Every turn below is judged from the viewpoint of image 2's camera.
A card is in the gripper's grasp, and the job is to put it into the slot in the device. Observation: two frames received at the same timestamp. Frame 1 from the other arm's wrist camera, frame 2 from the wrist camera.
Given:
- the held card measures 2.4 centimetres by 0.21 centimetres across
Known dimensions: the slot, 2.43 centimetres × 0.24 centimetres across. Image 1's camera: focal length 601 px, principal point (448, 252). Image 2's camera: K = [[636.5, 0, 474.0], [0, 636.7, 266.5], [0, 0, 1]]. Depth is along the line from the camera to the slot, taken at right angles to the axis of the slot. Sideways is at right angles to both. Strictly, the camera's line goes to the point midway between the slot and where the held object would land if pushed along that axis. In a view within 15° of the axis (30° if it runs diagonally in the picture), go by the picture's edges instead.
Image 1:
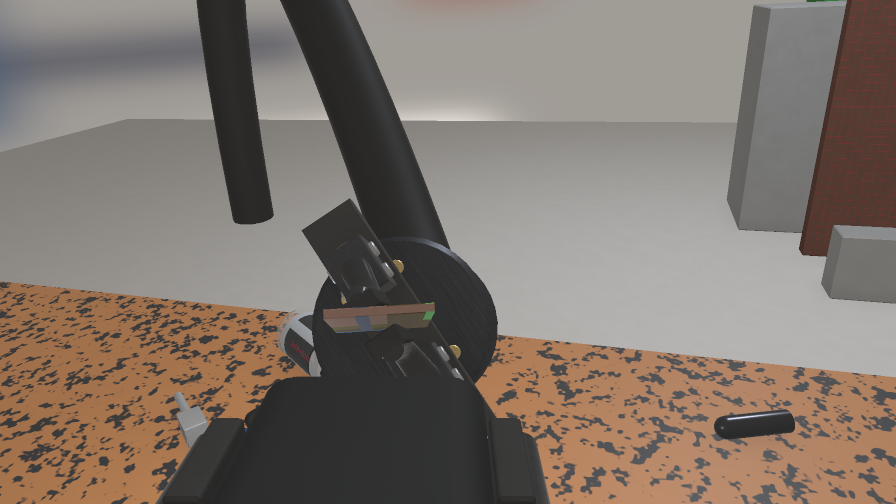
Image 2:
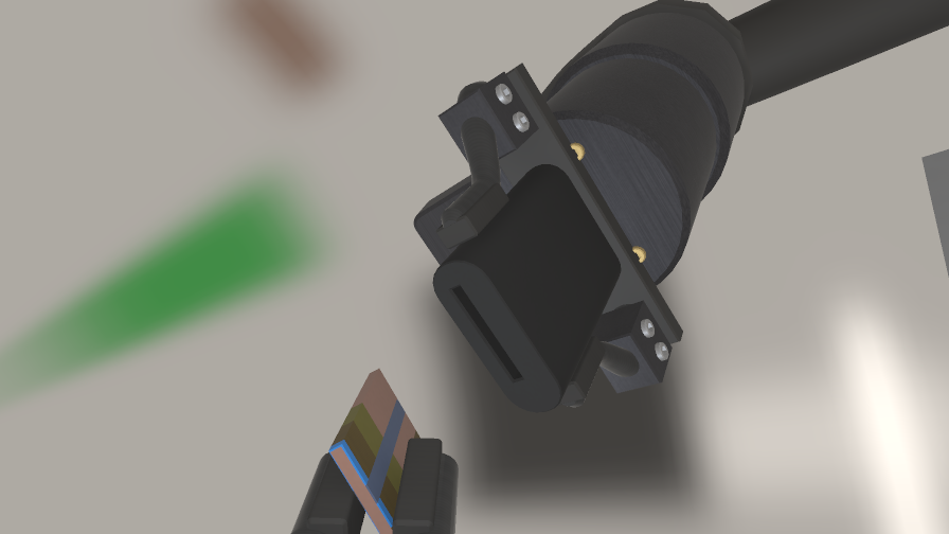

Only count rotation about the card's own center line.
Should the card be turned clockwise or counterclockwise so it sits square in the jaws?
clockwise

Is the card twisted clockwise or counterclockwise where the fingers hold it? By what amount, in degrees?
30° counterclockwise
